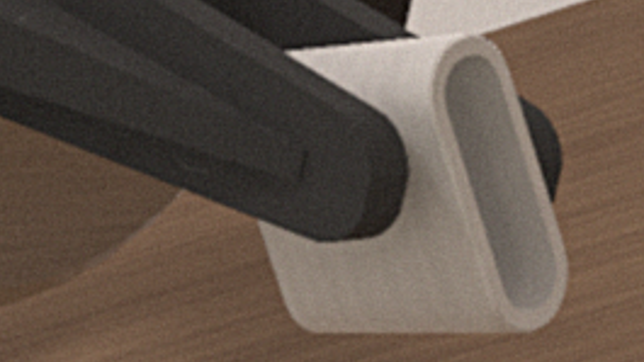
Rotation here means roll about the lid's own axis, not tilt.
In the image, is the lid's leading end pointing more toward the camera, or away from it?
toward
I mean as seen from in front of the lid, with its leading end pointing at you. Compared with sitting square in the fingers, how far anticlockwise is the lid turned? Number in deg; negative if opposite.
21
